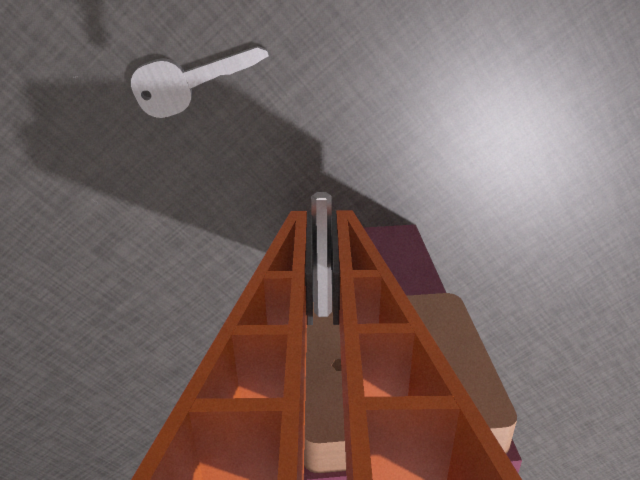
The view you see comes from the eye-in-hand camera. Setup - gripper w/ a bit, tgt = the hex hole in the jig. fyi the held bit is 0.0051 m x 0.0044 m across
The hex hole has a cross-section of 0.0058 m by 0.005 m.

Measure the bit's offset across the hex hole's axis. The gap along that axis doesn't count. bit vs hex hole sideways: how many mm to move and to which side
5.3 mm, right
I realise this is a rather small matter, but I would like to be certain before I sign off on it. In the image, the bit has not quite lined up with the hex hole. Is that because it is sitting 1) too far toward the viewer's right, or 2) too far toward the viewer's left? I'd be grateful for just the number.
2
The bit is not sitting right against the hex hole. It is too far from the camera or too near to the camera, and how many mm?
Too near to the camera, by 2.9 mm.
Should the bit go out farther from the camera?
Yes
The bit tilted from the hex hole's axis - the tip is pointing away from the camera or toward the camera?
toward
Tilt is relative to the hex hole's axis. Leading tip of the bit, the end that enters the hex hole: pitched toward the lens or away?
Toward the lens
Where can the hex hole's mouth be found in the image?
[341, 364]
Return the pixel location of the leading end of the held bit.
[322, 312]
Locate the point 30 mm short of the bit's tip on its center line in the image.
[321, 215]
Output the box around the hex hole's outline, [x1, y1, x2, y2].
[332, 358, 350, 370]
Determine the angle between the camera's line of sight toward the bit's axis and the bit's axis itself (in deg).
55 degrees
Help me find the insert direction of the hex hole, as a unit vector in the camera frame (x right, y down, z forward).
[0.01, 0.84, 0.55]
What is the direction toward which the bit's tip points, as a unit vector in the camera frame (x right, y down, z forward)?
[0.01, 0.88, 0.47]
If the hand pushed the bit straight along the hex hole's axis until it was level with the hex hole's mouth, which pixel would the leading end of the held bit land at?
[323, 371]
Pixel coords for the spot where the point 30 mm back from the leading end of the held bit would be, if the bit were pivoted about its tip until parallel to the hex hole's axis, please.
[321, 220]
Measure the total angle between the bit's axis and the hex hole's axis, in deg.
5 degrees
